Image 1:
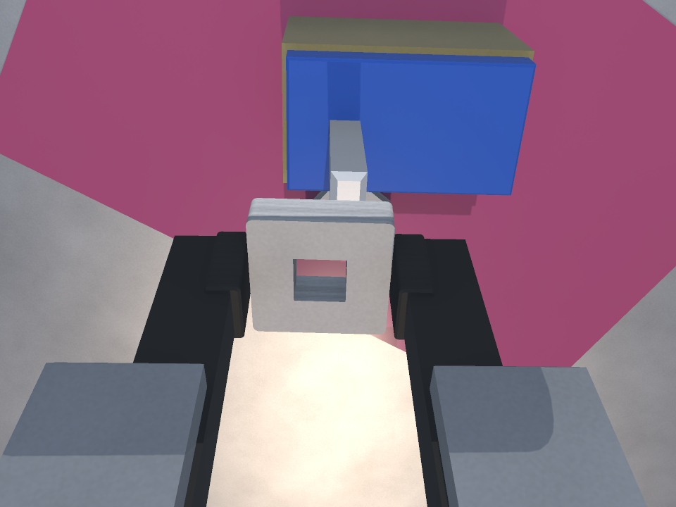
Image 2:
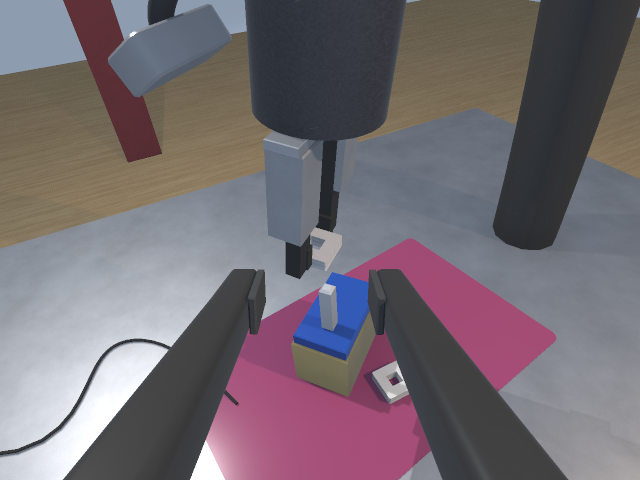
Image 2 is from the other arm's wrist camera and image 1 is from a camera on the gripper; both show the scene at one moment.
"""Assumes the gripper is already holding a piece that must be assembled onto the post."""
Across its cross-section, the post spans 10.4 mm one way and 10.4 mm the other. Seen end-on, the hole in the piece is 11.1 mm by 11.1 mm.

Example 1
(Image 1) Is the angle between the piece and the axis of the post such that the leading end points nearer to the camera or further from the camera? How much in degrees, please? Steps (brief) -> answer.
If it were straight, the piece would be seen about 31° from end-on
It's seen about 36° from end-on
Its back end leans 36 - 31 = 5° further from the camera, so its leading end points nearer to the camera
Final answer: 5 deg nearer

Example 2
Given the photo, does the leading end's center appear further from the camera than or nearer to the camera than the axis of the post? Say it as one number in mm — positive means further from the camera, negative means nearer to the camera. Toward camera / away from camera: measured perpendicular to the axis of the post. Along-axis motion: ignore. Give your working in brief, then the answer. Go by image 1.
Image 1: leading end at [321, 256], post at [348, 191]
Image 2: leading end at [315, 251], post at [327, 287]
Let g be the gap along the axis, d the offset away from image 1's camera, and s the offset to the right in image 1
s ≈ -7.3 mm
In image 1 it looks 13.8 mm out along the axis: 0.43 g + 0.9 d + 0.04 s = 13.8
In image 2 it looks 25.4 mm out along the axis: 0.7 g - 0.29 d + 0.66 s = 25.4
Solving: g = 41.5 mm, d = -4.1 mm
Final answer: -4.1

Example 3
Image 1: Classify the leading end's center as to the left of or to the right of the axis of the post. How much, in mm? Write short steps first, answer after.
Leading end at [321, 256], post at [348, 191]
Gap along the axis ≈ 41.7 mm
Pushed straight on, it lands at [322, 179]
Its miss has a component of 26.0 px to the left
Scale that way ≈ 3.57 px/mm
Offset = 26.0 / 3.57 = 7.3 mm
Final answer: 7.3 mm left

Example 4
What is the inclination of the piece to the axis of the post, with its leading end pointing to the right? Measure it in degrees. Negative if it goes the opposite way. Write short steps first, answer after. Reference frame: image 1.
Leading end at [321, 256]
10 mm back along its center line: [319, 284]
If it were straight, that would be at [321, 281]
The difference has a component of 1.5 px to the left
At about 4.83 px/mm, that's 1.5 / 4.83 = 0.3 mm
Its back end leans asin(0.3 / 10) = 2° that way, so its leading end points to the right
Final answer: 2

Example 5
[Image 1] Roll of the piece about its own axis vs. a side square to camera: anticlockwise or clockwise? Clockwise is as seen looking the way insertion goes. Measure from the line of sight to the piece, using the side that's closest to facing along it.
Anticlockwise
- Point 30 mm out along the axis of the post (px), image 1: [352, 244]
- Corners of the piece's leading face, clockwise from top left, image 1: [250, 196], [393, 200], [383, 309], [257, 305]
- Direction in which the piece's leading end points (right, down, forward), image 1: [0.01, -0.58, 0.82]
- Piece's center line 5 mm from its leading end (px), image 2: [315, 246]
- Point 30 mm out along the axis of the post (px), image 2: [325, 258]
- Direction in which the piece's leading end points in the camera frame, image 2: [-0.01, 0.73, 0.68]
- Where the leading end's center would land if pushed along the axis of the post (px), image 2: [318, 292]

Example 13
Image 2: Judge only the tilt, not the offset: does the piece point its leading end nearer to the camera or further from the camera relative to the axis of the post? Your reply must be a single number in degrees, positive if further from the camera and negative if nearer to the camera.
4

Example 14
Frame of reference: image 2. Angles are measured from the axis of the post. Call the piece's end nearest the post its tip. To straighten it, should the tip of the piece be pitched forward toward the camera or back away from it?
The tip should be pitched forward toward the camera.

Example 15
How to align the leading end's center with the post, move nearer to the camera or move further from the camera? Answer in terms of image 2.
Further

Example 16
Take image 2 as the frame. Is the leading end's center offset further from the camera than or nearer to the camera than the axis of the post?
Nearer
